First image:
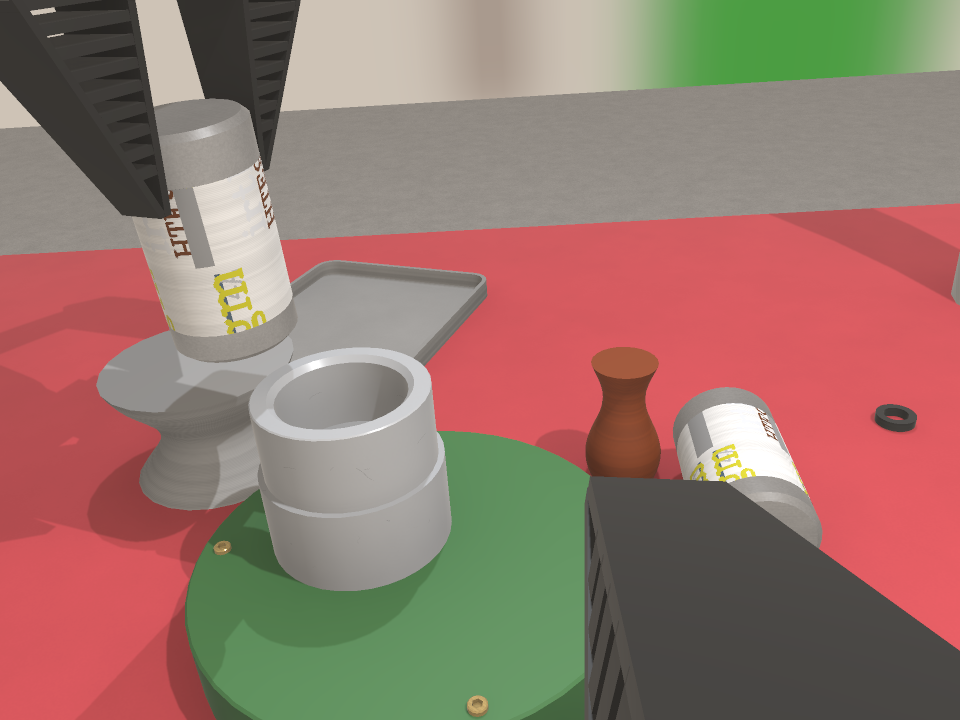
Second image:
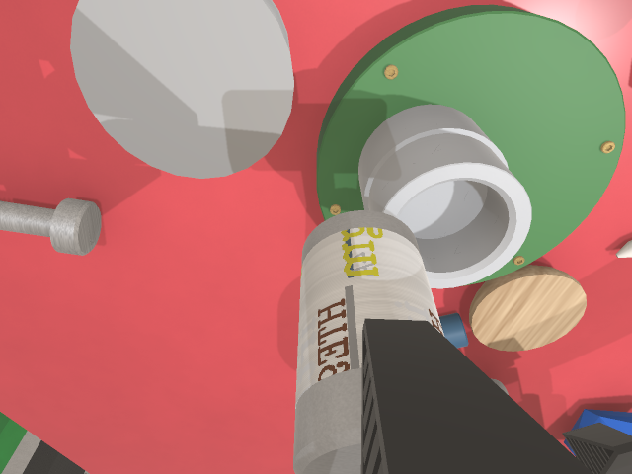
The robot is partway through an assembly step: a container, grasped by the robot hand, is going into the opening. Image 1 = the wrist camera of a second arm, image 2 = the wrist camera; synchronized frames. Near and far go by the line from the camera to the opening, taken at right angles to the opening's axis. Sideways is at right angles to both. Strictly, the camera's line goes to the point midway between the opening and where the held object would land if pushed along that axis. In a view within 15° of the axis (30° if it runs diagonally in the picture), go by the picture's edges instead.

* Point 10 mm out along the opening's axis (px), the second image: (460, 249)
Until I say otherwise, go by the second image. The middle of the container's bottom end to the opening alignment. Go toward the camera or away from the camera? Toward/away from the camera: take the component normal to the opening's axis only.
Away
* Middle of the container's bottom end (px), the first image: (238, 333)
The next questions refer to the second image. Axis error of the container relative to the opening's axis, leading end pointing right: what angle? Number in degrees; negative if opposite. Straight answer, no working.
1
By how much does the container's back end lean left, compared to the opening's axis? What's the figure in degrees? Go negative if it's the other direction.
1
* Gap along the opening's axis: 14.4 mm
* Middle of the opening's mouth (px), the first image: (340, 389)
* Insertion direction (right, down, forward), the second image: [0.00, -0.58, 0.81]
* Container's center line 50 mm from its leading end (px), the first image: (196, 183)
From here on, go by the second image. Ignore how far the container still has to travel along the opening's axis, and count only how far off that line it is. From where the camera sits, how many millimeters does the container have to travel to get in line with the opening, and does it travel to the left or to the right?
32.9 mm, to the right
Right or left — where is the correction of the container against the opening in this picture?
Right
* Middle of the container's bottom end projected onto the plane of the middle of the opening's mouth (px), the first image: (247, 372)
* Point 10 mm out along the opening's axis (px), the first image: (336, 360)
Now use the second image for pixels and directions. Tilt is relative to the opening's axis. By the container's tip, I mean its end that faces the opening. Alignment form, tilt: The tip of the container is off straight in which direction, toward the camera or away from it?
The tip is off straight by 4° toward the camera.
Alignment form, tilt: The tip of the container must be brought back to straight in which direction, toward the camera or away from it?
The tip must be brought back 4° away from the camera.
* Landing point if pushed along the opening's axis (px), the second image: (355, 228)
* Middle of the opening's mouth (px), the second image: (452, 233)
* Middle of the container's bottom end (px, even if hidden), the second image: (359, 252)
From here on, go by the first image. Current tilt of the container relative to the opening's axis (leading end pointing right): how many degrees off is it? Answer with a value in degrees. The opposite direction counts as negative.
2
